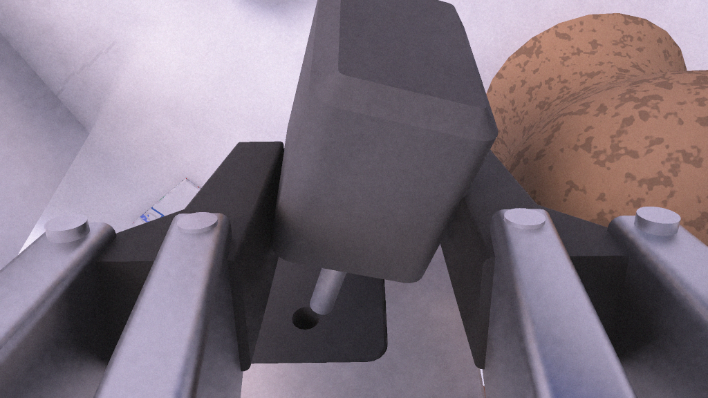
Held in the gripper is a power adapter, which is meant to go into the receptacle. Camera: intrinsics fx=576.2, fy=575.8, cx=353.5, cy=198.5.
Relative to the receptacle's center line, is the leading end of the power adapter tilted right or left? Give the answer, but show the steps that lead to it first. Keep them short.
Leading end at [322, 268]
50 mm back along its center line: [401, 43]
If it were straight, that would be at [300, 32]
The difference has a component of 99.5 px right
At about 6.98 px/mm, that's 99.5 / 6.98 = 14.3 mm
Its tail end leans asin(14.3 / 50) = 17° that way, so its leading end points left
So: Left

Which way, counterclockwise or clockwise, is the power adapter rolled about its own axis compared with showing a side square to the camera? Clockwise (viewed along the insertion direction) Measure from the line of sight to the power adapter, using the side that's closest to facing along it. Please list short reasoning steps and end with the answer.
Across its leading end, its midline runs from [312, 266] to [332, 270]
Square to the camera, that would run from [312, 264] to [332, 271]
So it's rolled about 12° counterclockwise
So: Counterclockwise

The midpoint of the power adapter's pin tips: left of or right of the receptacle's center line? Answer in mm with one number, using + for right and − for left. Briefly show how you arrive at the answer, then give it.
Leading end at [322, 268], receptacle at [308, 280]
Gap along the axis ≈ 4.9 mm
Pushed straight in, it lands at [324, 284]
Its miss has a component of 14.8 px right
Scale that way ≈ 4.88 px/mm
Offset = 14.8 / 4.88 = 3.0 mm
So: 3.0

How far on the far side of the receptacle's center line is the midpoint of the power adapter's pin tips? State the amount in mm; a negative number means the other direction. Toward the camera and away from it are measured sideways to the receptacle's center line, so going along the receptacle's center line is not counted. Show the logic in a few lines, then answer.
Leading end at [322, 268], receptacle at [308, 280]
Gap along the axis ≈ 4.9 mm
Pushed straight in, it lands at [324, 284]
Its miss has a component of 5.9 px closer to the camera
Scale that way ≈ 3.73 px/mm
Offset = 5.9 / 3.73 = 1.6 mm
So: -1.6
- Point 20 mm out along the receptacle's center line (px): [300, 209]
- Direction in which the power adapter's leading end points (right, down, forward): [-0.26, 0.72, 0.64]
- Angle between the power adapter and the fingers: 73°
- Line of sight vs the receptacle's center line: 41°
